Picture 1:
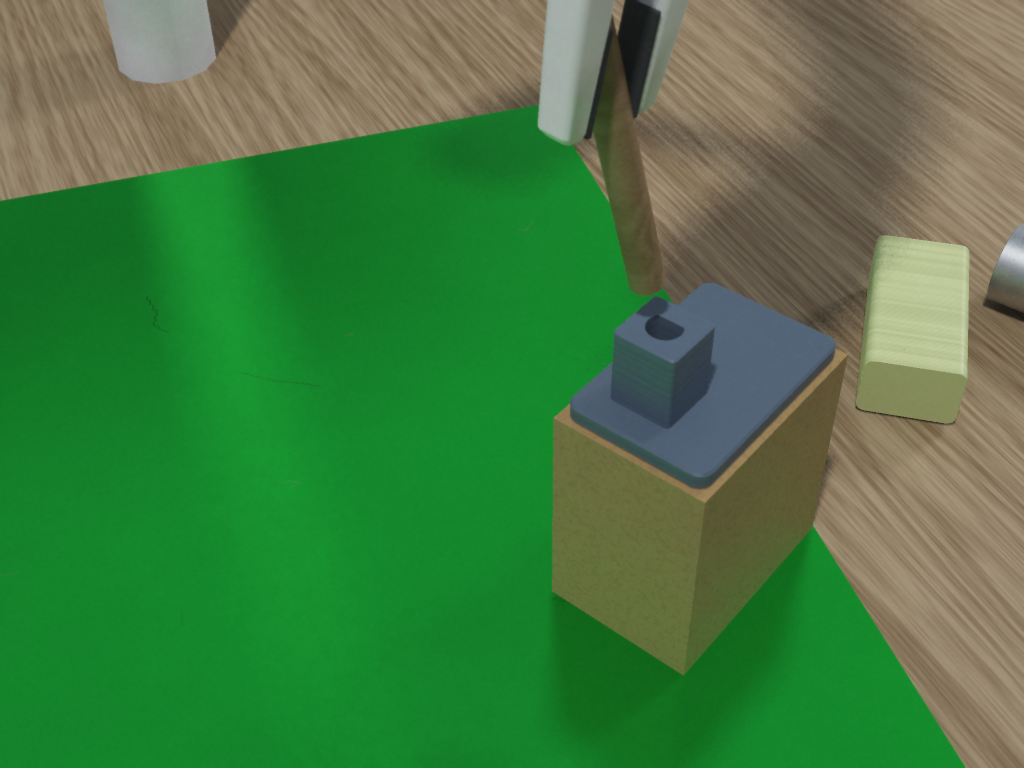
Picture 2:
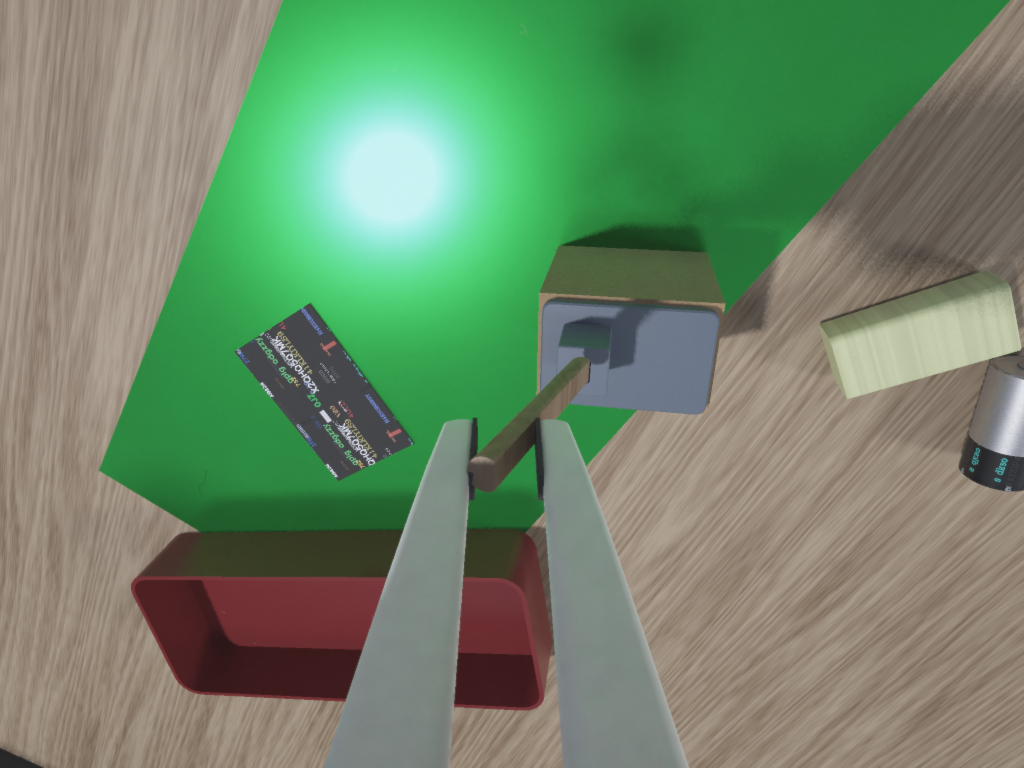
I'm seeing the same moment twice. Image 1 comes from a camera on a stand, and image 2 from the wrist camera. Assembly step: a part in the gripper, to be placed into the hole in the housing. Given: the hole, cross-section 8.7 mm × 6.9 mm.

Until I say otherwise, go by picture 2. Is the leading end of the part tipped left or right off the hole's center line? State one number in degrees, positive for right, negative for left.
13.1
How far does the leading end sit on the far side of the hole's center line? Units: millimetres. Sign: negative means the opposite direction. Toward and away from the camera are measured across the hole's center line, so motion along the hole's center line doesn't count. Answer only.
-5
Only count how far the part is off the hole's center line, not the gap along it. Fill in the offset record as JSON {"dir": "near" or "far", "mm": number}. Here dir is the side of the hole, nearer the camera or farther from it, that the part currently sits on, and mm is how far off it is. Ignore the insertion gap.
{"dir": "near", "mm": 5}
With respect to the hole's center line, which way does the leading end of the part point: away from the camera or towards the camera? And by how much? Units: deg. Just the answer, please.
4.1° away
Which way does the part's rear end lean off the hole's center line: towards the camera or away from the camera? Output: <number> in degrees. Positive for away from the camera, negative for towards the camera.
-4.1
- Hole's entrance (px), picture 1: [664, 327]
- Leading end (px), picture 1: [647, 281]
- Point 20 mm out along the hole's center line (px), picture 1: [670, 254]
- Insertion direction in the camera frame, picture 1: [0.02, 0.73, 0.68]
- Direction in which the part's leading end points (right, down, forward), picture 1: [0.23, 0.63, 0.74]
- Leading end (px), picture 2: [581, 369]
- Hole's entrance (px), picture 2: [582, 372]
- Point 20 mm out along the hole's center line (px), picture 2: [577, 401]
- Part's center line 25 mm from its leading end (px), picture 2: [554, 398]
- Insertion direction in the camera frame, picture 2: [0.17, -0.44, 0.88]
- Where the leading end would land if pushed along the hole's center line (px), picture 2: [583, 356]
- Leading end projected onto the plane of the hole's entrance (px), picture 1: [645, 316]
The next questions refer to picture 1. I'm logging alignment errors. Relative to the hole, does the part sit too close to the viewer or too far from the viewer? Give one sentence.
It sits too far from the viewer.
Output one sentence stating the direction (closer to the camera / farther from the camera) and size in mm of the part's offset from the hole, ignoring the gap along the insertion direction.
The part is 3 mm farther from the camera.
